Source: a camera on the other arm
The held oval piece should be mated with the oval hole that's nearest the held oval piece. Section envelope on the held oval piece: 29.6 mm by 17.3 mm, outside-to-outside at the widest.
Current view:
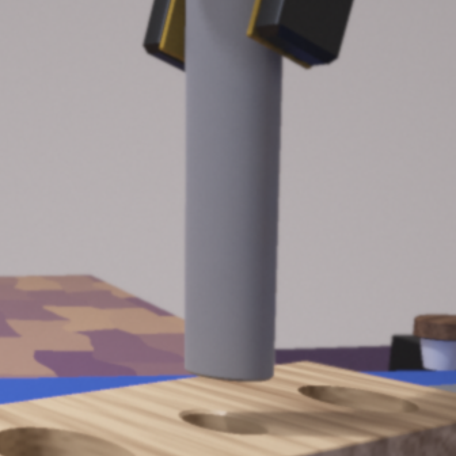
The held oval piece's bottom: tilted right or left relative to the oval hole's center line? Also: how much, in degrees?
right, 2 degrees

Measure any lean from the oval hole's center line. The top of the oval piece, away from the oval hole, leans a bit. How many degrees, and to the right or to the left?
2° to the left
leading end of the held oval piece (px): (227, 374)
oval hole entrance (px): (224, 421)
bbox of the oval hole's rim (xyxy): [181, 410, 269, 434]
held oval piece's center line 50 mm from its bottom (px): (230, 182)
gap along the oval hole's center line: 0.0135 m
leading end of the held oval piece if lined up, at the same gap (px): (226, 373)
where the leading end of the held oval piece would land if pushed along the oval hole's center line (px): (225, 422)
